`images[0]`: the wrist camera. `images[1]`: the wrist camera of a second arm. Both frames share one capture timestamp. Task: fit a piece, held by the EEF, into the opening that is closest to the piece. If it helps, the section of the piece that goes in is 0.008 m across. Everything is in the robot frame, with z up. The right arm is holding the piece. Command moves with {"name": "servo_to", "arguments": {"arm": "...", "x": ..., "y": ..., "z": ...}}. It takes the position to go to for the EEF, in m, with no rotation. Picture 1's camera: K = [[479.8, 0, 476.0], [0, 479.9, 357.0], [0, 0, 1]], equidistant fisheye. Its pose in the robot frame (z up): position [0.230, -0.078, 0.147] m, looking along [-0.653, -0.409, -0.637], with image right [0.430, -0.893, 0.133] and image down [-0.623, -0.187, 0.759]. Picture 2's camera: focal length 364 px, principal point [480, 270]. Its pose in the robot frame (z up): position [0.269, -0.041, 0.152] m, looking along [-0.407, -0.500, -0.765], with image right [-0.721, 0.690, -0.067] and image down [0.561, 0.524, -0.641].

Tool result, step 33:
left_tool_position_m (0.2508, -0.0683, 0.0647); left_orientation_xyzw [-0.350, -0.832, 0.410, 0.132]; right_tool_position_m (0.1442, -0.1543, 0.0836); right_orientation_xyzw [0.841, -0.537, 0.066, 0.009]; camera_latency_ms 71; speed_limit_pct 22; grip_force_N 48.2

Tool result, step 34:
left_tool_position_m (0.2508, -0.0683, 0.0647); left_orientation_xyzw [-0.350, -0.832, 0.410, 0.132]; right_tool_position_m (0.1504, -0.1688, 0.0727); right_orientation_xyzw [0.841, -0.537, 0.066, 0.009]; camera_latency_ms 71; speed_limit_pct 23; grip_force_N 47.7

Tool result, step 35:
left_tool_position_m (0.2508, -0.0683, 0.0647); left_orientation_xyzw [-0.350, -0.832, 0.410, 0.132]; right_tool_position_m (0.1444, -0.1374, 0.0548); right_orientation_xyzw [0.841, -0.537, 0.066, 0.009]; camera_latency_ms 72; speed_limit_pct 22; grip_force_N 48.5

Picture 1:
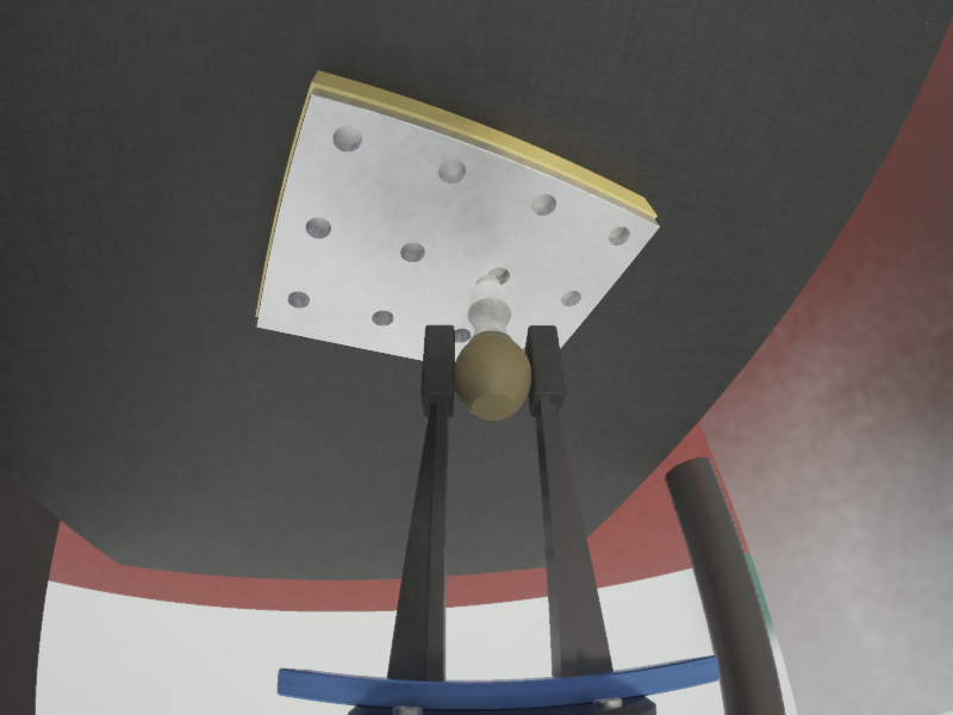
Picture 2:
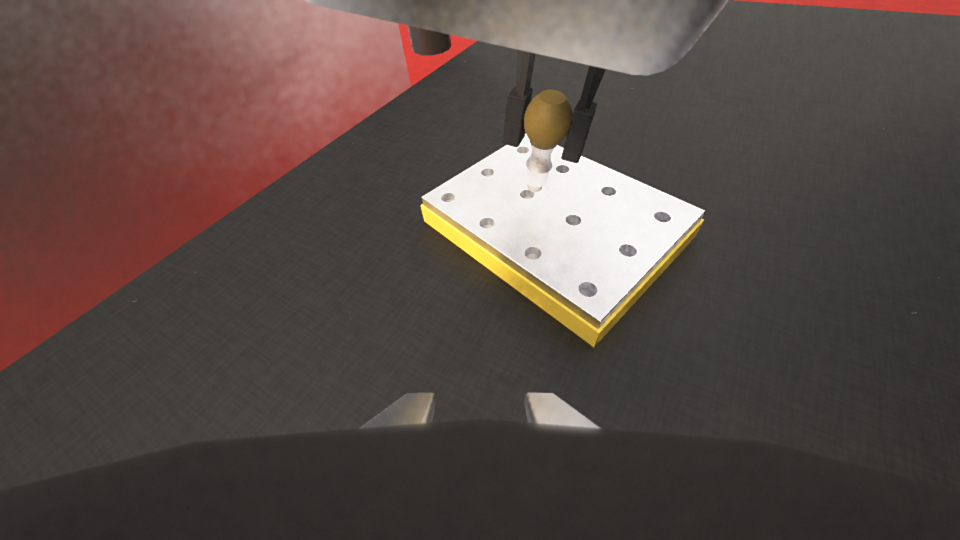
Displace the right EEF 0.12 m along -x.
{"name": "servo_to", "arguments": {"arm": "right", "x": 0.0244, "y": -0.1374, "z": 0.0548}}

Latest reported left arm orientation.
[-0.350, -0.832, 0.410, 0.132]

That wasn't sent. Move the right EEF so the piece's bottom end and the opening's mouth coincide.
{"name": "servo_to", "arguments": {"arm": "right", "x": 0.1414, "y": -0.1448, "z": 0.0445}}
